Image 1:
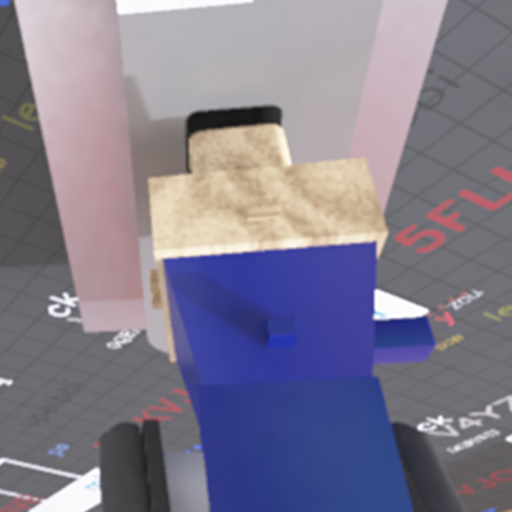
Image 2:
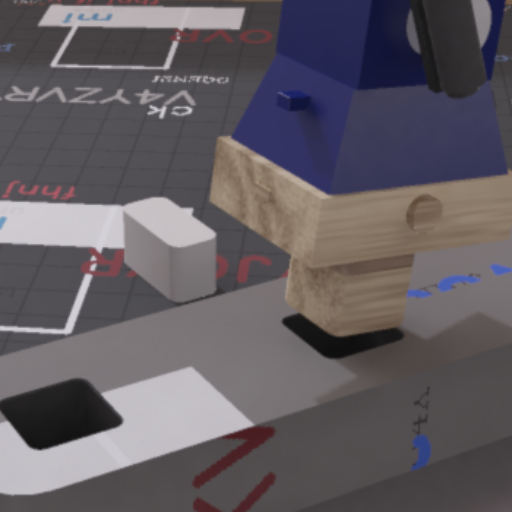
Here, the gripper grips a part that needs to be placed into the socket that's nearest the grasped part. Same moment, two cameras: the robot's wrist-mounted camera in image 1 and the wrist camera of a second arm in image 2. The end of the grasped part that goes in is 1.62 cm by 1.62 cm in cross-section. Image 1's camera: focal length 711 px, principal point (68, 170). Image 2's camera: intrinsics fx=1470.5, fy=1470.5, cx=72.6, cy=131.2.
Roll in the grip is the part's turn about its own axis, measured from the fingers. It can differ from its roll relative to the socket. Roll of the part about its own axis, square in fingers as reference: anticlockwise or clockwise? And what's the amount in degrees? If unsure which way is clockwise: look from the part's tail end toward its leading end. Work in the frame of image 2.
anticlockwise, 9.6°
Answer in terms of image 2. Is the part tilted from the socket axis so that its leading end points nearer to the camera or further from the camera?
nearer
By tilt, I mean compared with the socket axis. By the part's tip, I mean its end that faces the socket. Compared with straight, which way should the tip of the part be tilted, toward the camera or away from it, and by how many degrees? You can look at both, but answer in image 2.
Away from the camera, 5.1°
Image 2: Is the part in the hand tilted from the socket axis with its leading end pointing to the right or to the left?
left
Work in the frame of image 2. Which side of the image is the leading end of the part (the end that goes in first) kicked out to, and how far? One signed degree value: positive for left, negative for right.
6.6°
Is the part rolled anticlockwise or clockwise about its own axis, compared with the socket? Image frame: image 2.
anticlockwise
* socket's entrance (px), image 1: (232, 142)
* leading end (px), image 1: (234, 153)
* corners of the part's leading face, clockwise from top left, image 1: (190, 132), (281, 123), (275, 173), (193, 181)
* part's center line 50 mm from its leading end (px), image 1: (281, 435)
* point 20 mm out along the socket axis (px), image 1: (248, 225)
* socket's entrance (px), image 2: (342, 328)
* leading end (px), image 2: (342, 313)
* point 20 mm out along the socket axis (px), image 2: (345, 229)
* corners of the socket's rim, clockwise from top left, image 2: (279, 319), (353, 298), (407, 336), (330, 360)
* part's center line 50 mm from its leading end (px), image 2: (385, 48)
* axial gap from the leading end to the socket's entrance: 0.31 cm
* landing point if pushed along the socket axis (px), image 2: (342, 328)
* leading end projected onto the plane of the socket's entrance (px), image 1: (232, 142)
